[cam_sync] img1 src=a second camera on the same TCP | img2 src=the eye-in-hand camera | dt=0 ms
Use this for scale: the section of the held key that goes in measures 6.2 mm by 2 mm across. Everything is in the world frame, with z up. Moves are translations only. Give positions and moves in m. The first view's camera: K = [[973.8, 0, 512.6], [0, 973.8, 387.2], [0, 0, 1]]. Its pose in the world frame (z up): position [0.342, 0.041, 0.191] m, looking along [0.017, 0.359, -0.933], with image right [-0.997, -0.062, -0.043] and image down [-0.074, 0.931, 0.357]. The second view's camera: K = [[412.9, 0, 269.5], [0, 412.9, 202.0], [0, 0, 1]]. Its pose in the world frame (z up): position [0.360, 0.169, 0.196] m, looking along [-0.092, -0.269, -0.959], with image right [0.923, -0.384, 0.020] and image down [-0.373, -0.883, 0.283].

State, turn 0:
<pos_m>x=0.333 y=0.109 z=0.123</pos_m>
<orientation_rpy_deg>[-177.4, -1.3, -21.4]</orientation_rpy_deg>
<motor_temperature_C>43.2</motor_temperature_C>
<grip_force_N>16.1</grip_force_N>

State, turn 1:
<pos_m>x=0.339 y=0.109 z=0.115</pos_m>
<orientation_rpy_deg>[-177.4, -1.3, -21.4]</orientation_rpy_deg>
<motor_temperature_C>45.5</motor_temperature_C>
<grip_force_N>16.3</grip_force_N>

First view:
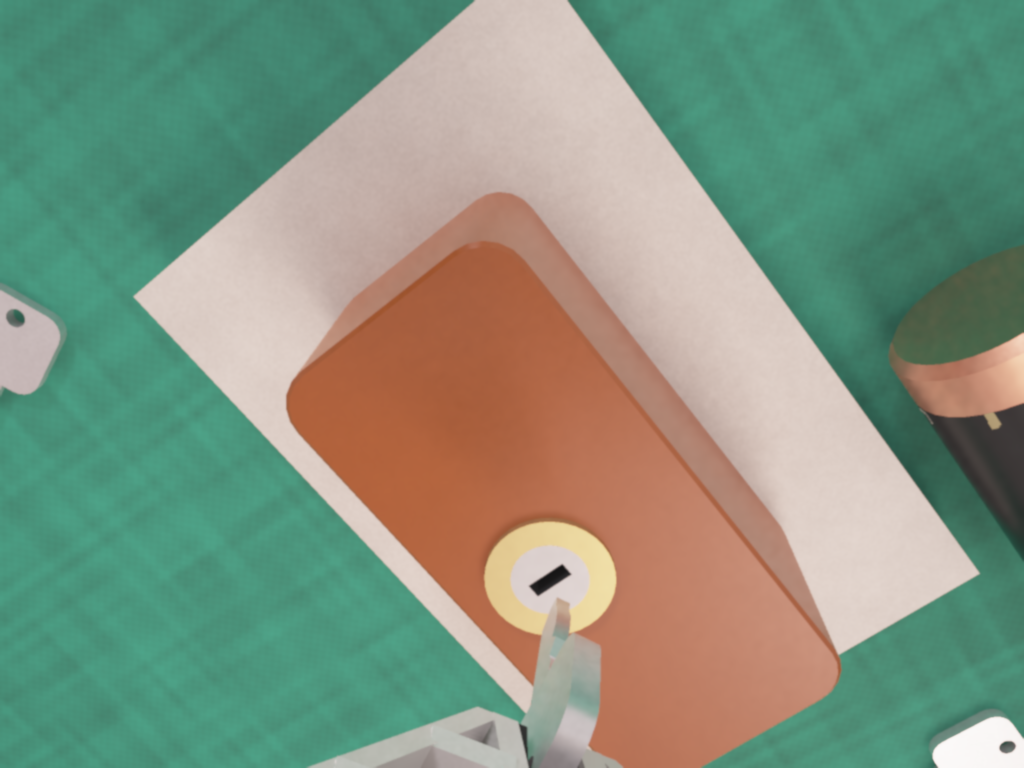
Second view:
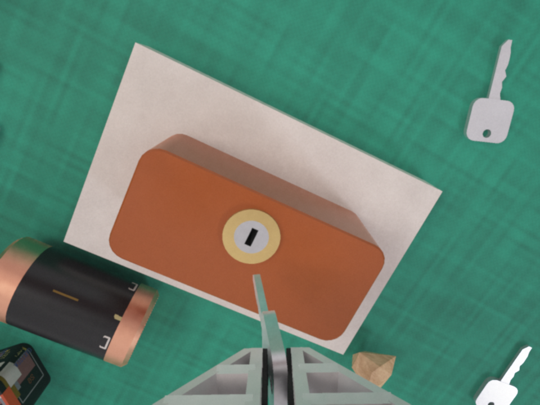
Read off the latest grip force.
16.3 N
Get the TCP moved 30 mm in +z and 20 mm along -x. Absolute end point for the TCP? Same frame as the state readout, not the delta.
x=0.319 y=0.109 z=0.145
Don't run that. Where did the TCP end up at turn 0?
x=0.333 y=0.109 z=0.123
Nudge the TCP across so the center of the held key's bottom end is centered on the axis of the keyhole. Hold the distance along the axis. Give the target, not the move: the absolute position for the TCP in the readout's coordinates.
x=0.340 y=0.116 z=0.115
